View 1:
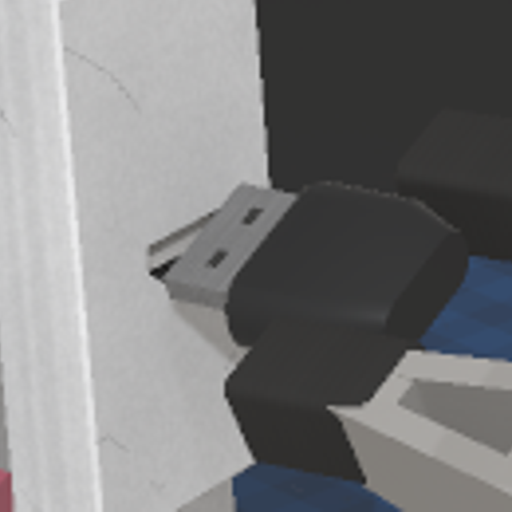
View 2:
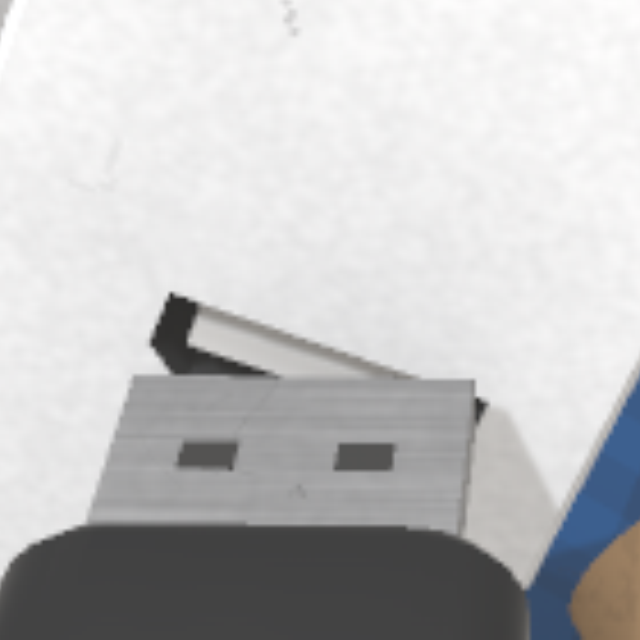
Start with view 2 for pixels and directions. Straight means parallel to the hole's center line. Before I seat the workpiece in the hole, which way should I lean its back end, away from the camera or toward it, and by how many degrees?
Toward the camera, by 2 degrees.
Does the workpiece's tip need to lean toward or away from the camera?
It needs to lean away from the camera.
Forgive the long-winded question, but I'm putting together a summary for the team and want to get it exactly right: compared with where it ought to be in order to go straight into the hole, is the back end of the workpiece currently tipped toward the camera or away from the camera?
Away
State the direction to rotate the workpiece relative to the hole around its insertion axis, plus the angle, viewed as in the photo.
clockwise, 22°
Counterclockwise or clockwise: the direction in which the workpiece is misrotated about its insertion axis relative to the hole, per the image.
counterclockwise
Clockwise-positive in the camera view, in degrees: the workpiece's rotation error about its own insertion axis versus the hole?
-22°
